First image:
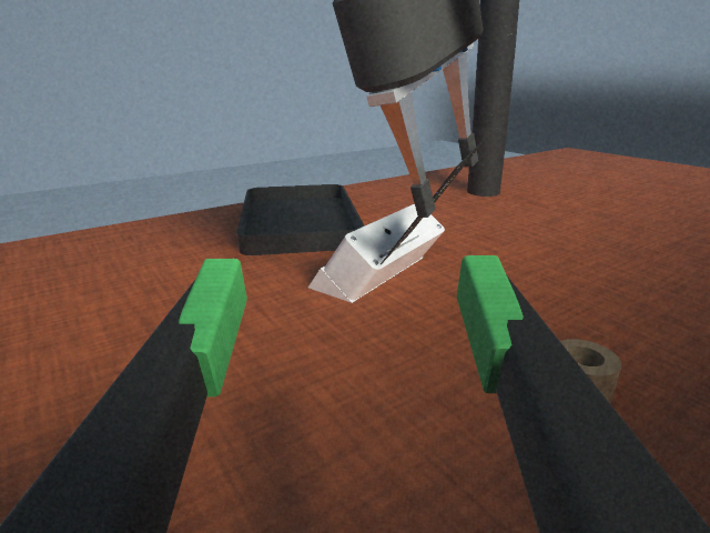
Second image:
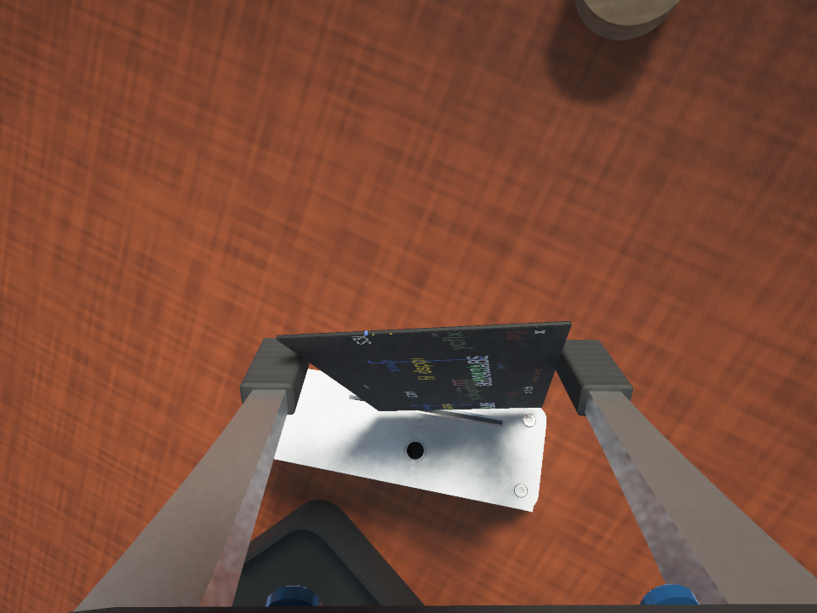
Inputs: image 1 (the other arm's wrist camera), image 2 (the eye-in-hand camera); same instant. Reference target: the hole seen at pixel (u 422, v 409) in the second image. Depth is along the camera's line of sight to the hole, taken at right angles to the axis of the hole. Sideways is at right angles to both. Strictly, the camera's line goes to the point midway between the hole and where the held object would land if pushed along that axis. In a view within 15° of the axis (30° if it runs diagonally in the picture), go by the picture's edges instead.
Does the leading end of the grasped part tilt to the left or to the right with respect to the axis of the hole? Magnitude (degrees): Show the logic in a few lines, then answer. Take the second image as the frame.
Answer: Leading end at (458, 408)
50 mm back along its center line: (440, 374)
If it were straight, that would be at (440, 374)
The difference has a component of 0.0 px to the left
At about 4.08 px/mm, that's 0.0 / 4.08 = 0.0 mm
Its tail end leans asin(0.0 / 50) = 0° that way
Answer: 0°
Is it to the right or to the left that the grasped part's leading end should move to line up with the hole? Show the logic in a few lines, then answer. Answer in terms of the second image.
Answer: Leading end at (458, 408), hole at (422, 409)
Gap along the axis ≈ 4.9 mm
Pushed straight in, it lands at (459, 410)
Its miss has a component of 36.7 px to the right
Scale that way ≈ 2.9 px/mm
Offset = 36.7 / 2.9 = 12.7 mm
Answer: Left
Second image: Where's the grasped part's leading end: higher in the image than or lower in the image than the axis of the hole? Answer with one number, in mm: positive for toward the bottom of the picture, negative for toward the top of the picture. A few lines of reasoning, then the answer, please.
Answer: Leading end at (458, 408), hole at (422, 409)
Gap along the axis ≈ 4.9 mm
Pushed straight in, it lands at (459, 410)
Its miss has a component of 2.7 px toward the bottom of the picture
Scale that way ≈ 2.93 px/mm
Offset = 2.7 / 2.93 = 0.9 mm
Answer: 0.9
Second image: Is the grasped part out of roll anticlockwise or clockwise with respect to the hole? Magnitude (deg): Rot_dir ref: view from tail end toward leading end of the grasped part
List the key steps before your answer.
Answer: Across its leading end, its midline runs from (382, 410) to (537, 406)
Matched to the hole, that would run from (384, 396) to (537, 421)
So it's rolled about 11° anticlockwise
Answer: Anticlockwise, 11°
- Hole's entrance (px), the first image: (401, 245)
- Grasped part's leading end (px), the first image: (396, 247)
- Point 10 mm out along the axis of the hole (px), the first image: (408, 236)
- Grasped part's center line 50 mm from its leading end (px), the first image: (437, 196)
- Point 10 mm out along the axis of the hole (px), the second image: (418, 404)
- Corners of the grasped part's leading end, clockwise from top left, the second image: (383, 408), (537, 405), (537, 407), (382, 411)
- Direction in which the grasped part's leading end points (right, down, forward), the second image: [0.17, 0.33, 0.93]
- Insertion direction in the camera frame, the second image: [0.17, 0.33, 0.93]
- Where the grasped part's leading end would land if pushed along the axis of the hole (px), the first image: (393, 251)
